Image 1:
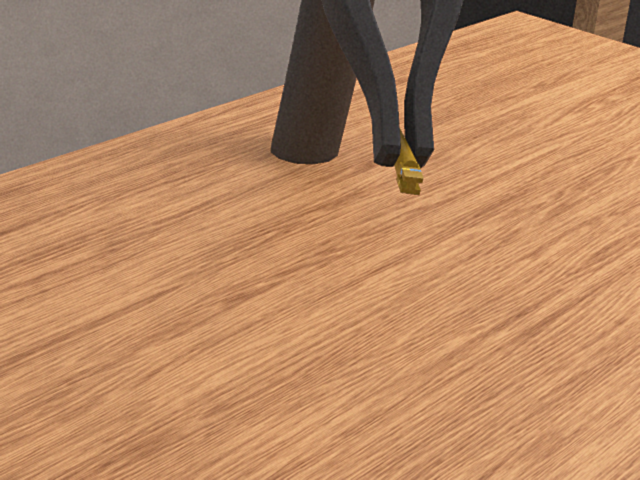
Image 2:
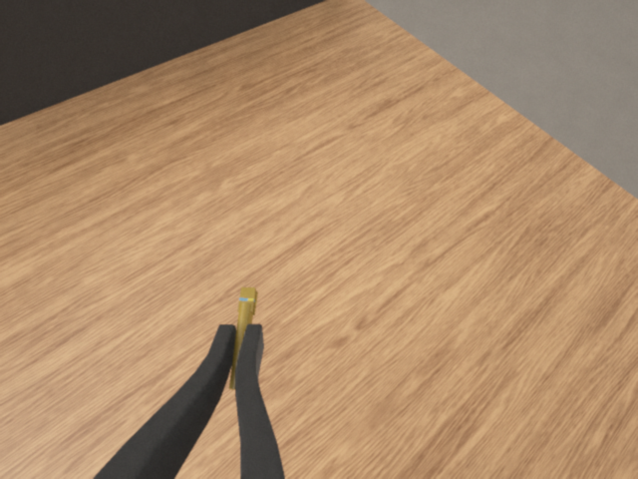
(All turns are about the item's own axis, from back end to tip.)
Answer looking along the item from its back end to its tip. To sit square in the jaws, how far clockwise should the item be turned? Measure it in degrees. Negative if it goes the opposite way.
+2
